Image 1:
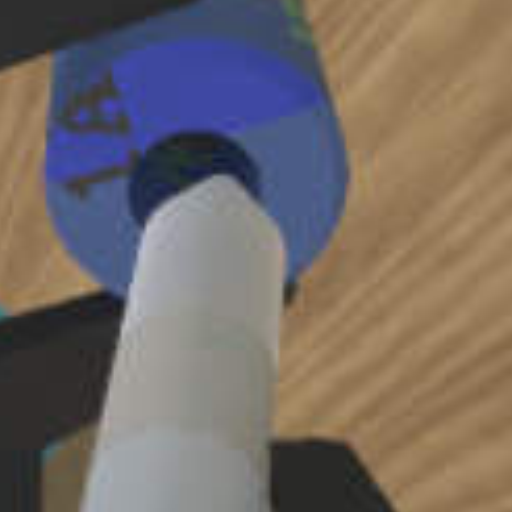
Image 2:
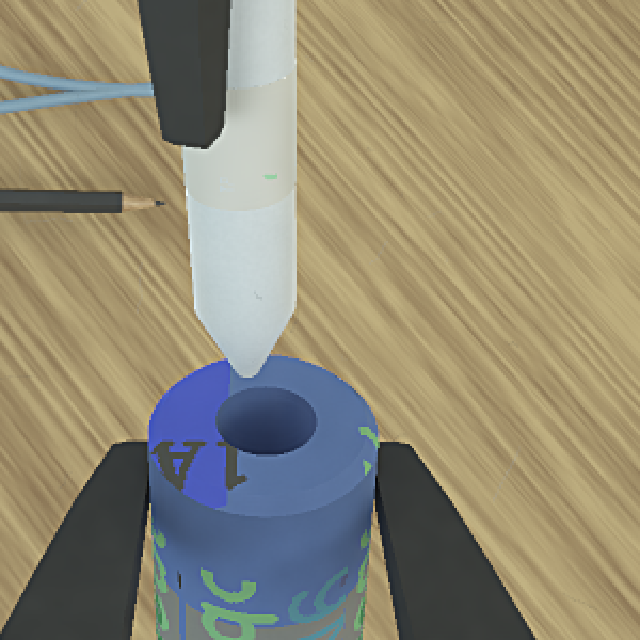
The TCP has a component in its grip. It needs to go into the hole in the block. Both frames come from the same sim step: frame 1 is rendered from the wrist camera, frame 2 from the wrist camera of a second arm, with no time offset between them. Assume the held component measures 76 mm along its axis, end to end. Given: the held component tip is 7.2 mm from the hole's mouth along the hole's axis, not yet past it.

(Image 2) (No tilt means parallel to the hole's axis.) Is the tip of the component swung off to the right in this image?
Yes.
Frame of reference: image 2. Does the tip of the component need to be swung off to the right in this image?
No.
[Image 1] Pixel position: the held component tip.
(221, 189)
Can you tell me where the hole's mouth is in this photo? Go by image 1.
(194, 191)
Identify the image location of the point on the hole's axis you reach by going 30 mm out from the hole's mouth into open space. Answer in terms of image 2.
(269, 261)
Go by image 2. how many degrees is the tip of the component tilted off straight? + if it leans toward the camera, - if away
-8°
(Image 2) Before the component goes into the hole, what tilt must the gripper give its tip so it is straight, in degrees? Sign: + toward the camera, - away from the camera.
+8°
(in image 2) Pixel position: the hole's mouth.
(266, 419)
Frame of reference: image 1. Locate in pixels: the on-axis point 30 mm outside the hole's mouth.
(209, 329)
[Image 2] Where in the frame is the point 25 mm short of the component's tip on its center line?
(243, 248)
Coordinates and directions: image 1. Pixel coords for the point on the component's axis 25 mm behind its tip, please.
(205, 306)
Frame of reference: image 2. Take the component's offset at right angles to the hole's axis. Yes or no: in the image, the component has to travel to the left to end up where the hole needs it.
No
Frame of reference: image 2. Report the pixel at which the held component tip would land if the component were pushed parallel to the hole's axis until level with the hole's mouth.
(247, 403)
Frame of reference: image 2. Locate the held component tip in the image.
(247, 368)
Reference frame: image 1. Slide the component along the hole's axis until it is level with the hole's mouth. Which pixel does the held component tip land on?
(218, 160)
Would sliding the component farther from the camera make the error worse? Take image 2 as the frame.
Yes
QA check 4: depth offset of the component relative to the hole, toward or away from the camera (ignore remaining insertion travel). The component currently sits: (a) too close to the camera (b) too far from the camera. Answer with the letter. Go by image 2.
b
